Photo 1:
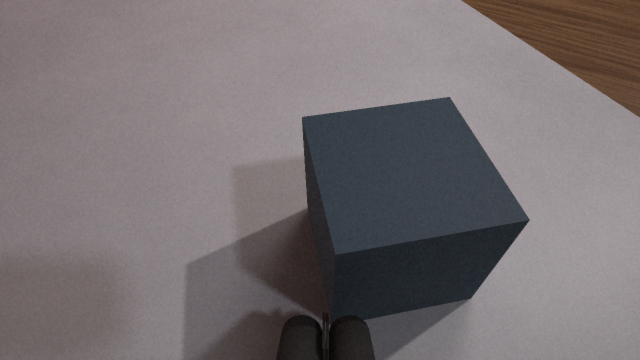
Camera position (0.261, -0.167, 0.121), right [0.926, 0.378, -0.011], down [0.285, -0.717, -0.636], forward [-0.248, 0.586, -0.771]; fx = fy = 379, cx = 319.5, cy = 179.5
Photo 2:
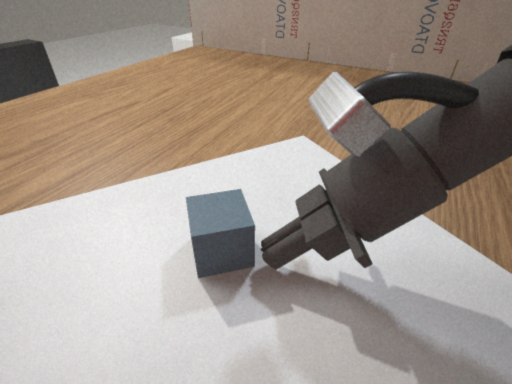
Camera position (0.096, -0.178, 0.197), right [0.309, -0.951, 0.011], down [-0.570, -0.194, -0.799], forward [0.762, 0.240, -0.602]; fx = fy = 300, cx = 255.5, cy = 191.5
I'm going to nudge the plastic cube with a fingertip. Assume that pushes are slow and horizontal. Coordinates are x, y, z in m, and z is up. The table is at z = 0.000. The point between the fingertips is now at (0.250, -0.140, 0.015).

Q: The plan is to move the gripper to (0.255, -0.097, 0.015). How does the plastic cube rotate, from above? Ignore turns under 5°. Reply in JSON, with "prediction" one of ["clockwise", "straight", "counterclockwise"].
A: {"prediction": "clockwise"}
